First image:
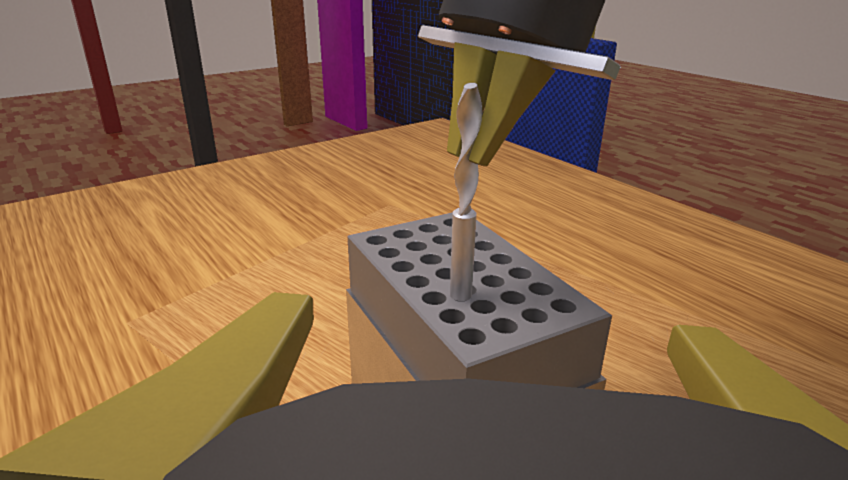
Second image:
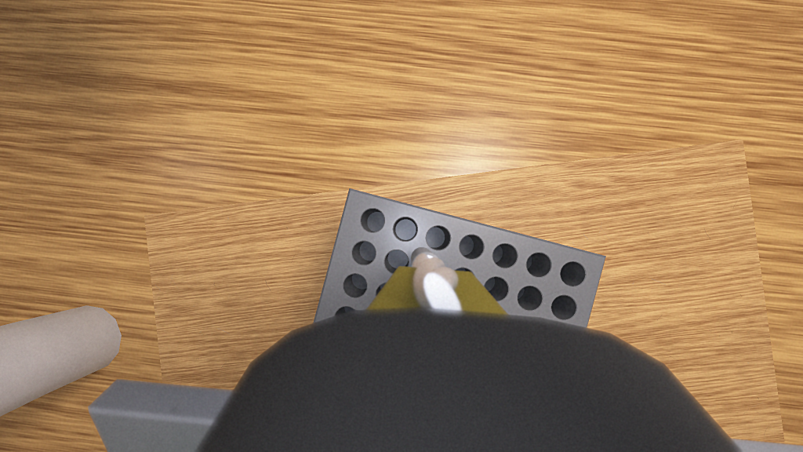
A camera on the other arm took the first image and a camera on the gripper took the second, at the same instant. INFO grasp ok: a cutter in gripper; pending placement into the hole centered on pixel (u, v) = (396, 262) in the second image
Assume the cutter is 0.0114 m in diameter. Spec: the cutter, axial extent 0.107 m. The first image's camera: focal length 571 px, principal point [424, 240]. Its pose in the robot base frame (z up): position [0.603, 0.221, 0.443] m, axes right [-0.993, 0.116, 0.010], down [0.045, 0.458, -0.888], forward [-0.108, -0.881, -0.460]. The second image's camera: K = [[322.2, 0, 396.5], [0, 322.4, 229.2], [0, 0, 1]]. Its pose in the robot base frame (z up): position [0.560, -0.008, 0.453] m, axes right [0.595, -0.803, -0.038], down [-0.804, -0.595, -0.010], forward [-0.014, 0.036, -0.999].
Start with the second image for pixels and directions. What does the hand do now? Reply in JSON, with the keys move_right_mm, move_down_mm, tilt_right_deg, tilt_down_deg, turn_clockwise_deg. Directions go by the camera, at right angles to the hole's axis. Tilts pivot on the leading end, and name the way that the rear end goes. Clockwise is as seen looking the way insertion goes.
{"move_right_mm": -13.4, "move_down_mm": 2.4, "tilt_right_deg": 0, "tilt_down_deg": 0, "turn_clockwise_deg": 0}
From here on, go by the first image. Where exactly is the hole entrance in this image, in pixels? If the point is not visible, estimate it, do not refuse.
[483, 306]
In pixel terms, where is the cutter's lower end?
[460, 296]
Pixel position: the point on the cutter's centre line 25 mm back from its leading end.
[462, 254]
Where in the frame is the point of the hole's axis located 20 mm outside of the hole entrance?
[485, 271]
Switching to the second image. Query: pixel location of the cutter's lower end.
[421, 257]
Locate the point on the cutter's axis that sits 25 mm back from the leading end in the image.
[423, 261]
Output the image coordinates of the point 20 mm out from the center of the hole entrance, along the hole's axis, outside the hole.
[394, 265]
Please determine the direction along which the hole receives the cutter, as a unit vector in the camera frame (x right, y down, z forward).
[0.04, 0.01, 1.00]
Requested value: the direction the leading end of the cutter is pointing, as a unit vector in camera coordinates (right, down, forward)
[0.04, 0.01, 1.00]
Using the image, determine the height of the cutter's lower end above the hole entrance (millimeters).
0.1
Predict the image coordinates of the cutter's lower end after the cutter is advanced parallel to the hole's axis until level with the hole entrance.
[421, 257]
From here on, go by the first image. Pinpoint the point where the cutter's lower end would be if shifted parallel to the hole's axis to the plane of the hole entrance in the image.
[460, 297]
